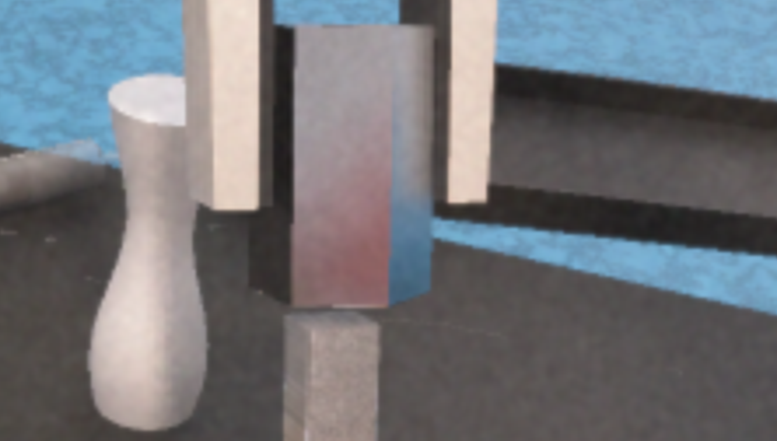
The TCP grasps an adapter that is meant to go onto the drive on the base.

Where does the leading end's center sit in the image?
(339, 291)
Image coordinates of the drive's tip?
(332, 320)
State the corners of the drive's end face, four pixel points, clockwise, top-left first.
(284, 314), (354, 310), (381, 326), (308, 330)
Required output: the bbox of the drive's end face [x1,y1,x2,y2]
[284, 310, 381, 330]
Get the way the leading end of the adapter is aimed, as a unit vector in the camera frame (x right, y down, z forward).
[0.00, 0.99, 0.15]
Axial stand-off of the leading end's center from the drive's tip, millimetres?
3.7 mm
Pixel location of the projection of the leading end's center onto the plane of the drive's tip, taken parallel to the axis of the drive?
(338, 312)
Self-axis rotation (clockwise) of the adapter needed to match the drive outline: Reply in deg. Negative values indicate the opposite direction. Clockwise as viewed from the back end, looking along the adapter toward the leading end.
+10
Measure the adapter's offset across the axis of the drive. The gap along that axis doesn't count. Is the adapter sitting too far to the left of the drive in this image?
No
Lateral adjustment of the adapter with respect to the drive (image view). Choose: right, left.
Left
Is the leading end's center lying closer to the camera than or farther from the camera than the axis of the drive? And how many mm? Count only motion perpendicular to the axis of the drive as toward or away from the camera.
Can't tell exactly from this view: somewhere between 3.0 mm farther and 15.0 mm farther. I'd look again from closer, or from another side.
